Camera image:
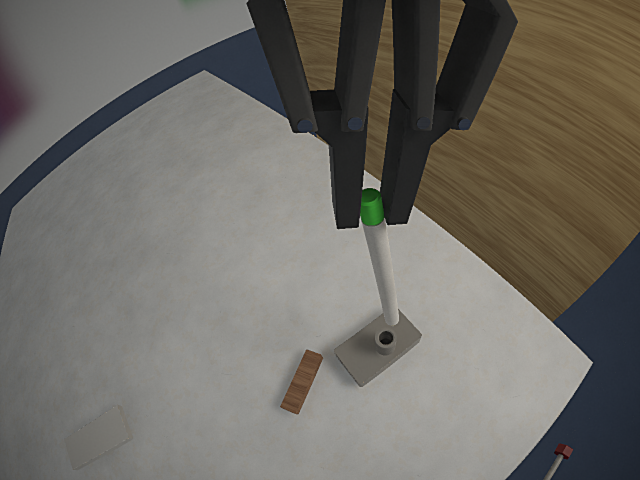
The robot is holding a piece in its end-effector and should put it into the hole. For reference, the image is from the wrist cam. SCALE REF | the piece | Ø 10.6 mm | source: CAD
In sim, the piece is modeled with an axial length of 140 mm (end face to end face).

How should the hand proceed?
Swing the piece's top 6° right, pivoting on its leading end. Shift the piece 0.0051 m left and 0.0016 m closer to the camera. Then slide it straight in.
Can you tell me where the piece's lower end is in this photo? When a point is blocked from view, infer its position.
(393, 325)
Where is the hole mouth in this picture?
(385, 337)
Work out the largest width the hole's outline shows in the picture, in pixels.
14 px
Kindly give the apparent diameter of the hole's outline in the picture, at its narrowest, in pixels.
14 px
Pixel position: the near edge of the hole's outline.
(385, 344)
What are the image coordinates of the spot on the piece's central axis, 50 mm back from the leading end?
(388, 296)
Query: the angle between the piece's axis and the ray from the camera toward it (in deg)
22°
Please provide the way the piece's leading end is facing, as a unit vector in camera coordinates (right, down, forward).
[0.26, 0.61, 0.75]
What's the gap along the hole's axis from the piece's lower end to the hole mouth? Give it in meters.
Hard to tell from this far: about 0.0120 to 0.0400 m. A closer look would help.
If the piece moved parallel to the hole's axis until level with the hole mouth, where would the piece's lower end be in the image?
(392, 336)
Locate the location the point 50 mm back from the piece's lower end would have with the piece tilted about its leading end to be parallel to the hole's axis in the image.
(395, 298)
